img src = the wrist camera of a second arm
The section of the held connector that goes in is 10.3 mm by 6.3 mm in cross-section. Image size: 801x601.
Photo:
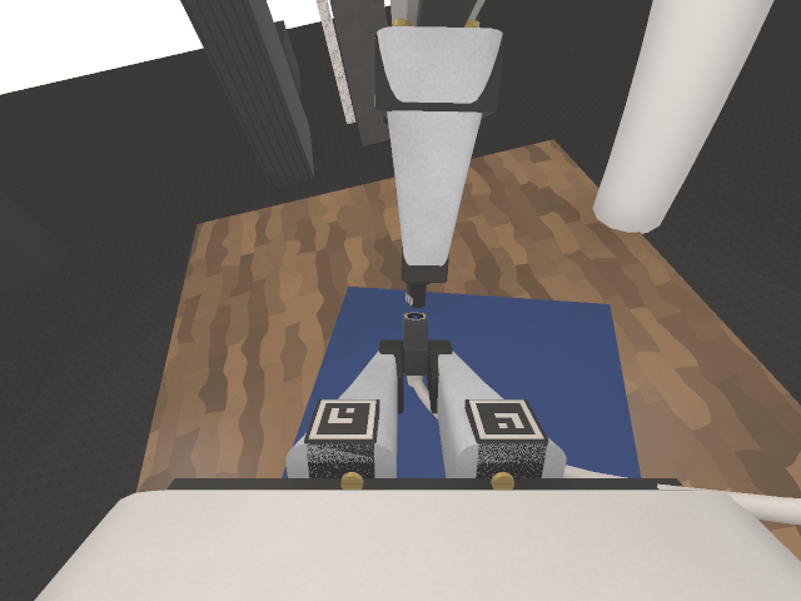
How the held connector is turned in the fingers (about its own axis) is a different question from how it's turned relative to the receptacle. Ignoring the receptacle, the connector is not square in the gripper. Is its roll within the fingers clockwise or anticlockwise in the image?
Anticlockwise

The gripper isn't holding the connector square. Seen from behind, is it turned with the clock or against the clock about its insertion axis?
It's turned against the clock.

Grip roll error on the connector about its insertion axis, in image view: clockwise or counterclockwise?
counterclockwise

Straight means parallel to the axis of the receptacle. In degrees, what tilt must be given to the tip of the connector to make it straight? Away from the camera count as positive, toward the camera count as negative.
-11°

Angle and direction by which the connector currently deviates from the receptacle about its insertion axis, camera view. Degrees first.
22° counterclockwise

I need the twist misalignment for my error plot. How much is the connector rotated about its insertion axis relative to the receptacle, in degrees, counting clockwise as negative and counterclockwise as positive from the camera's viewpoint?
22°
